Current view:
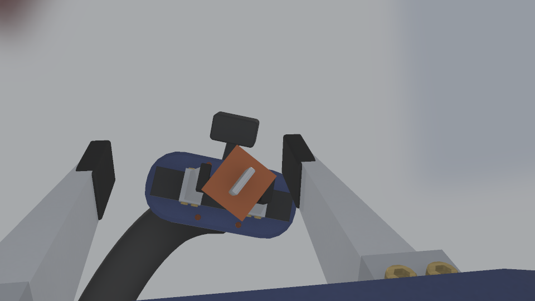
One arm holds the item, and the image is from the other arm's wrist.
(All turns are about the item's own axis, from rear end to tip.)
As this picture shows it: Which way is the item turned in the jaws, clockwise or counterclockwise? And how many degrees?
Clockwise, 27°
